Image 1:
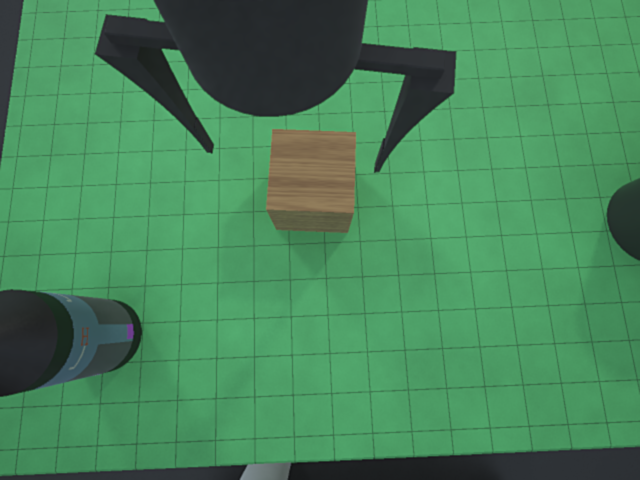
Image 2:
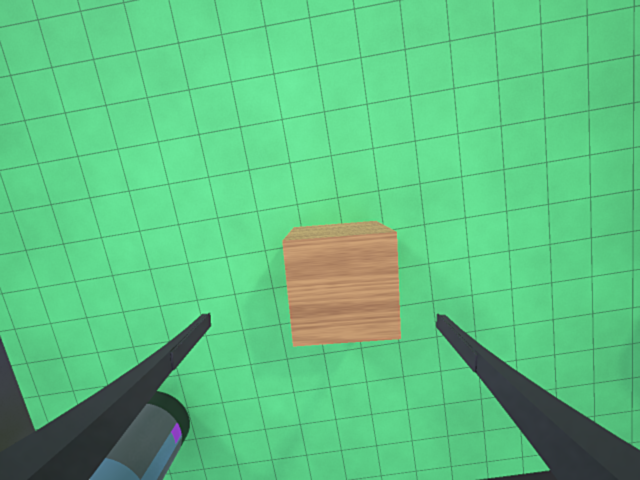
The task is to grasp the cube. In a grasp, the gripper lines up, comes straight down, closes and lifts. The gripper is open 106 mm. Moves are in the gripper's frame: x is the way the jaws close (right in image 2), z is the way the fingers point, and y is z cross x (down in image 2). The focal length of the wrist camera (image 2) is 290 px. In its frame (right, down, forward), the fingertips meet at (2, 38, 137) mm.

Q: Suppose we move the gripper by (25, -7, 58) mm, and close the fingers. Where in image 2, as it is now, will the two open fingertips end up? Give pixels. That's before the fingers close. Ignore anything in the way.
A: (281, 271) and (440, 272)

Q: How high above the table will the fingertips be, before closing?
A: 31 mm

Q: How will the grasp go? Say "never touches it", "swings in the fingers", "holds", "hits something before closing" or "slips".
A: holds

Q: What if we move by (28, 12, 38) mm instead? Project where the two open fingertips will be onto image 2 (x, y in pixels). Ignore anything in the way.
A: (281, 311) and (457, 312)

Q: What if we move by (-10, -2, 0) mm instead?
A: (189, 315) and (414, 316)

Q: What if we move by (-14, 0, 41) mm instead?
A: (213, 290) and (386, 290)

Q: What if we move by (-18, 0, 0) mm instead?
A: (174, 319) and (398, 320)

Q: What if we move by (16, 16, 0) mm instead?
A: (246, 351) and (467, 352)

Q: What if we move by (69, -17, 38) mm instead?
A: (350, 264) and (531, 265)

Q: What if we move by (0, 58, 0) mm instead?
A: (218, 426) and (428, 428)

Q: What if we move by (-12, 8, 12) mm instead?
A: (198, 324) and (403, 325)
